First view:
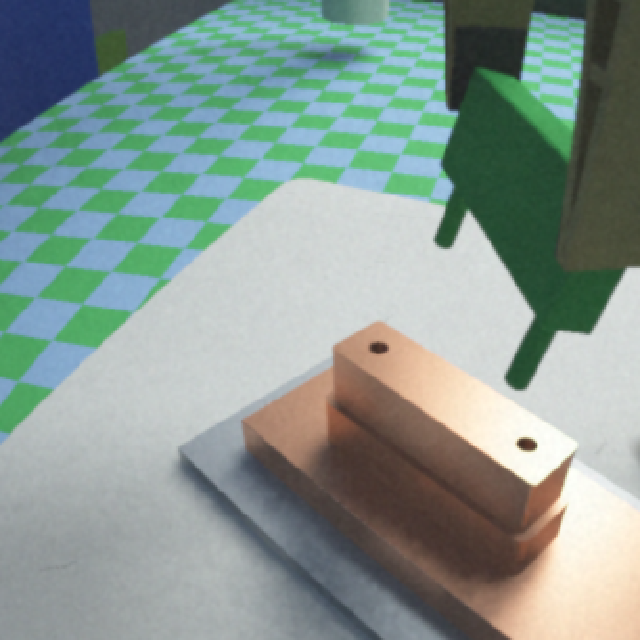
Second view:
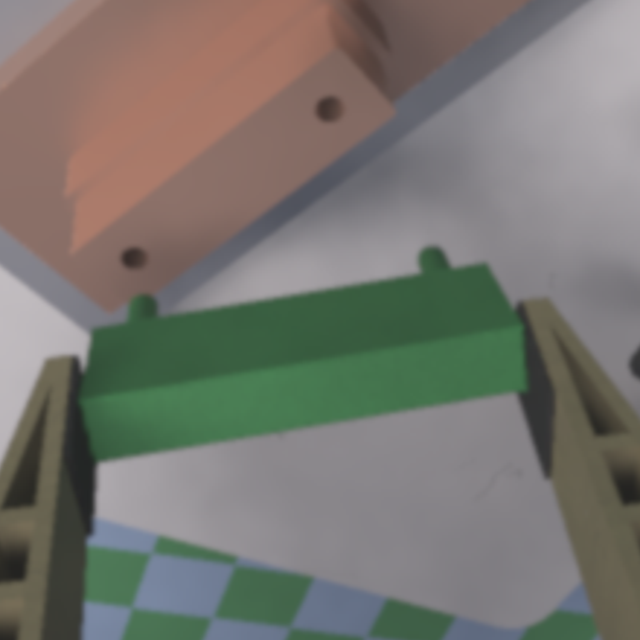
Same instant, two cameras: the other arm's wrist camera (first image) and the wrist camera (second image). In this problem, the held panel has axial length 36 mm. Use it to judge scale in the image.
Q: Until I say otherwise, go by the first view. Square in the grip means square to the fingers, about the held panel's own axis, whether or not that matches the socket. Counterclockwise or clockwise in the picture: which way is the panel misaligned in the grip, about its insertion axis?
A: counterclockwise
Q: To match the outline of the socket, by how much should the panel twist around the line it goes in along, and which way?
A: Anticlockwise, 32°.
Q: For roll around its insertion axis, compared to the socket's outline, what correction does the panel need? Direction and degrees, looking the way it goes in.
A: Counterclockwise 32°
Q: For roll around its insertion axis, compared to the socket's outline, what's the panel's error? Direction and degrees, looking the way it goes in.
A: Clockwise 32°
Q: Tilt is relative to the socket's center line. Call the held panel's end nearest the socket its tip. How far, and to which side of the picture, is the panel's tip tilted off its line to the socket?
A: 14° to the left
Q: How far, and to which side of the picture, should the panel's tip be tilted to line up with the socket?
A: 14° to the right
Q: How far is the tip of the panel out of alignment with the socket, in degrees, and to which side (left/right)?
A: 14 degrees, left
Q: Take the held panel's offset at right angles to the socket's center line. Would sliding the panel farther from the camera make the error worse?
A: No
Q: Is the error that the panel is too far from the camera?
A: No
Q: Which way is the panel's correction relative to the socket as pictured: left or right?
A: Left
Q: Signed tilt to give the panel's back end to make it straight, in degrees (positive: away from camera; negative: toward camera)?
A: -4°
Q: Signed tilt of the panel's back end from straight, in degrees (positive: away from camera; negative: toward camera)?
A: +4°
